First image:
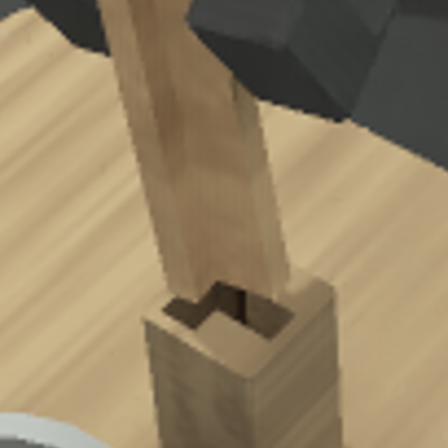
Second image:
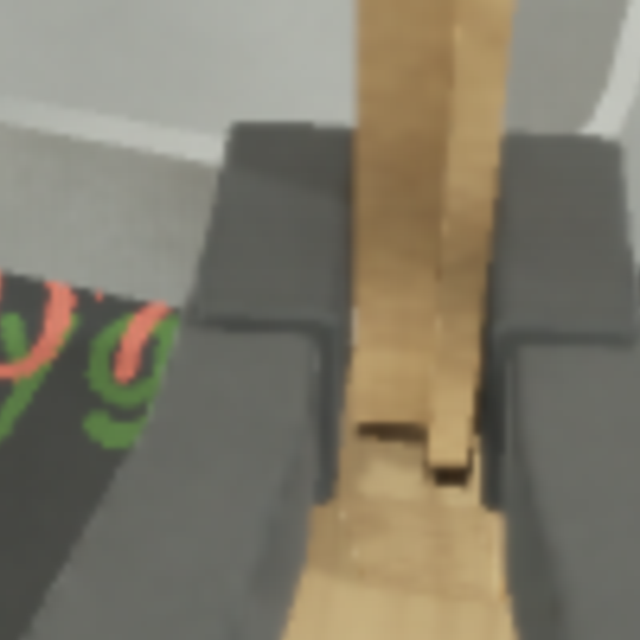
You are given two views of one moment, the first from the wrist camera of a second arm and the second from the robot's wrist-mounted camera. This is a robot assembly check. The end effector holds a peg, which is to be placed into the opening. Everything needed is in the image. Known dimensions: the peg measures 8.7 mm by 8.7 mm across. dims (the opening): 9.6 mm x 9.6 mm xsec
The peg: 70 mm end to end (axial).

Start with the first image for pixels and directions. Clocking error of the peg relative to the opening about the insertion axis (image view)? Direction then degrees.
CCW 7 deg
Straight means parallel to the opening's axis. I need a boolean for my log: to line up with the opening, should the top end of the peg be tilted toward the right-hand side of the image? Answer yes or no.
yes
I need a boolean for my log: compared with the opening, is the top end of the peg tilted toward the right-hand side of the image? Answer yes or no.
no
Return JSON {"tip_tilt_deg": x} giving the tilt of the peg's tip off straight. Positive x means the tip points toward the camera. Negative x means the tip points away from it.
{"tip_tilt_deg": 5}
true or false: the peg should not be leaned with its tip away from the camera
false
